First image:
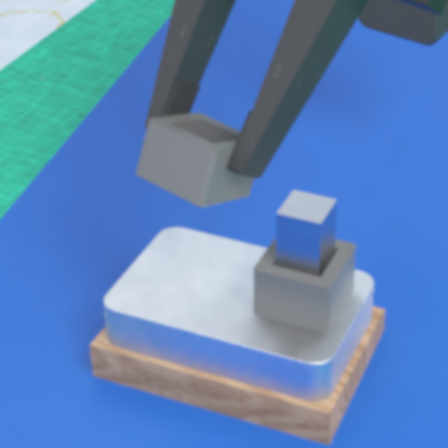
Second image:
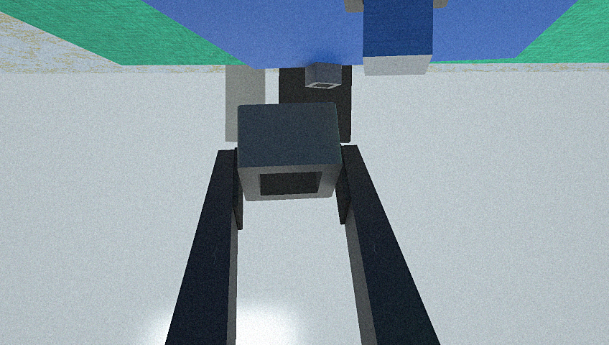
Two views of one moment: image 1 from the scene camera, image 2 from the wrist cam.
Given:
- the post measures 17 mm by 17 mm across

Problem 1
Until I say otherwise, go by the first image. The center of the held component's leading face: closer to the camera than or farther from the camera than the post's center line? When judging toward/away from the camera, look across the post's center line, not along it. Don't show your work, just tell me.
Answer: closer
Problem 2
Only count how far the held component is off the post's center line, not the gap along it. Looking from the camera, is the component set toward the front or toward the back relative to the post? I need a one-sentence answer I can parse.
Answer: It is set toward the front.
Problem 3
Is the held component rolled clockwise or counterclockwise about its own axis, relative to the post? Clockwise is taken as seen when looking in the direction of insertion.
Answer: clockwise
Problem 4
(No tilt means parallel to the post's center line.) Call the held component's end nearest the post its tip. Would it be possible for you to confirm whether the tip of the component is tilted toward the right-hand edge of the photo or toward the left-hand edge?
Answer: It is tilted toward the left-hand edge.
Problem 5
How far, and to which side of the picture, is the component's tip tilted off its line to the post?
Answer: 14.9° to the left
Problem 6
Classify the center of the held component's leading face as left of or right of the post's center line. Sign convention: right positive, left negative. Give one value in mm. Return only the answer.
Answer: -40.5
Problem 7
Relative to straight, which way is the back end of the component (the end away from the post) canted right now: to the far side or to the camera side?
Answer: Far side
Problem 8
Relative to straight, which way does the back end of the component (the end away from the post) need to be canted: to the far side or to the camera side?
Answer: Camera side
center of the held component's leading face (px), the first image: (193, 185)
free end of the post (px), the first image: (306, 206)
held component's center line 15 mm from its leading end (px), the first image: (203, 145)
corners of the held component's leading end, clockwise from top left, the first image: (133, 174), (185, 164), (250, 196), (201, 208)
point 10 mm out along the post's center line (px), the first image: (307, 182)
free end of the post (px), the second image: (395, 66)
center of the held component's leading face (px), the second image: (286, 126)
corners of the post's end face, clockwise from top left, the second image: (362, 57), (432, 54), (424, 74), (364, 76)
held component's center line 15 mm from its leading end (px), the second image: (288, 168)
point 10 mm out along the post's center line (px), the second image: (395, 103)
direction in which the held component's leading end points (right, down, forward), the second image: [-0.07, -0.92, 0.38]
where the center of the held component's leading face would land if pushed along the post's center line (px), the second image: (287, 89)
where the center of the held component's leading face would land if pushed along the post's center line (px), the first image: (193, 216)
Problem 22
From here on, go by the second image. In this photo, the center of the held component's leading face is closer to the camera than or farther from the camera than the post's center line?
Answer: farther
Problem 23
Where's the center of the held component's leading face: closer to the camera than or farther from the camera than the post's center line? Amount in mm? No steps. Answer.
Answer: 25.3 mm farther
